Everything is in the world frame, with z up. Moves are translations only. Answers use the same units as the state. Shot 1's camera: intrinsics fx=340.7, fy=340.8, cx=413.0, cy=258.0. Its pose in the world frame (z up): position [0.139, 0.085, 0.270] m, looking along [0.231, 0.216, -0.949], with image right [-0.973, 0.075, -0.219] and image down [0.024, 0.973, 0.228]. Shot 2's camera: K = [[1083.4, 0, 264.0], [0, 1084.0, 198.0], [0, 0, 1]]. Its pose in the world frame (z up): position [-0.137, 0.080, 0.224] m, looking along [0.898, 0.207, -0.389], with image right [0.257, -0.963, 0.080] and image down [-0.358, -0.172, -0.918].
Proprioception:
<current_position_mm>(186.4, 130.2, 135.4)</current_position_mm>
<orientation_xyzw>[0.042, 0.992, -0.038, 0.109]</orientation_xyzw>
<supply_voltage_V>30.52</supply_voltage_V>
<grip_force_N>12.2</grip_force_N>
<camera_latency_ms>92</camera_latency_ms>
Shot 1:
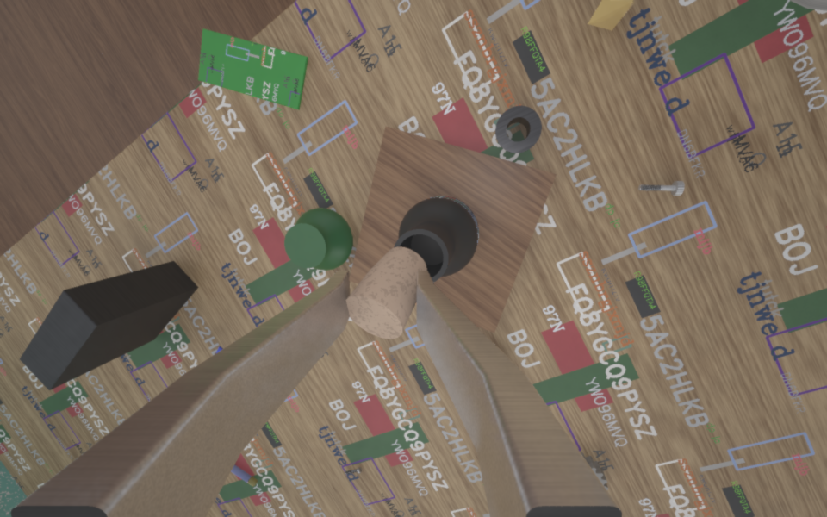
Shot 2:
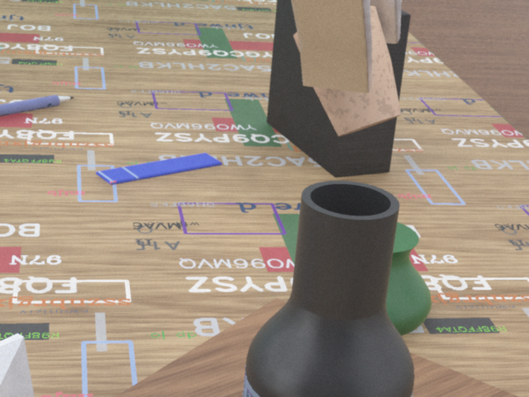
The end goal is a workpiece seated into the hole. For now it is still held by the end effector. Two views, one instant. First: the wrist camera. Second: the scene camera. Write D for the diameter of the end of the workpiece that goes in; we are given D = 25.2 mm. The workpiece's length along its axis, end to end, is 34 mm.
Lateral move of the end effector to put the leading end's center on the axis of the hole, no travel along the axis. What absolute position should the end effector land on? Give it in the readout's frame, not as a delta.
(185.4, 133.2, 135.4)
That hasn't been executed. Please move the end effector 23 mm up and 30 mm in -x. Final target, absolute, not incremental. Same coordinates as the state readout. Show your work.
Now at (186.4, 130.2, 135.4)
Move by (-30.0, 0.0, 23.0)
x: 186.4 - 30.0 = 156.4
y: 130.2 + 0.0 = 130.2
z: 135.4 + 23.0 = 158.4
=> (156.4, 130.2, 158.4)
